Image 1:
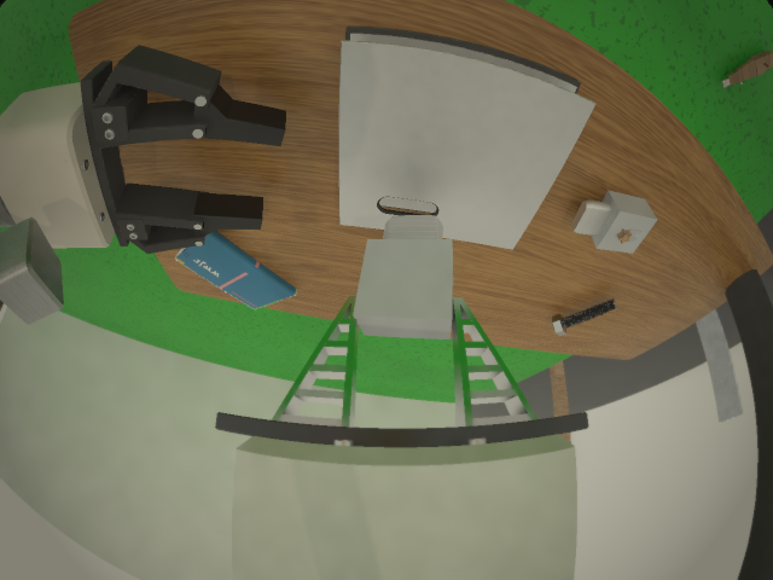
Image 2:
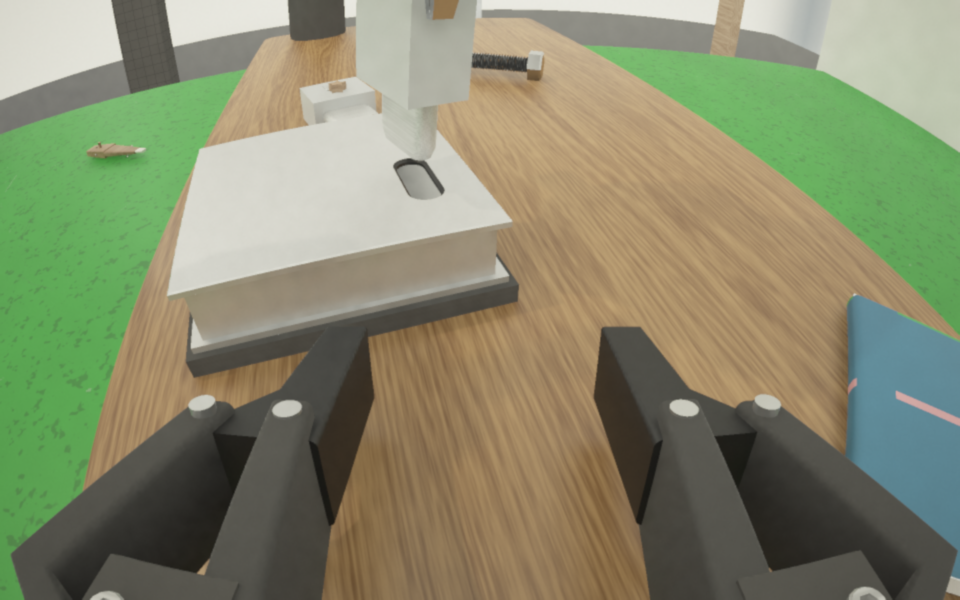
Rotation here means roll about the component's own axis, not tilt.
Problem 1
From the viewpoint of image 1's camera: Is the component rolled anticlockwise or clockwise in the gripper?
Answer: Anticlockwise
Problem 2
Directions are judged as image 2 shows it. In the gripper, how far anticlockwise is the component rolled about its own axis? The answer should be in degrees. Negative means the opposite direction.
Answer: +8
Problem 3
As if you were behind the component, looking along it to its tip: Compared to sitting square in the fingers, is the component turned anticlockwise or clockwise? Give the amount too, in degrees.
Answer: 8° anticlockwise
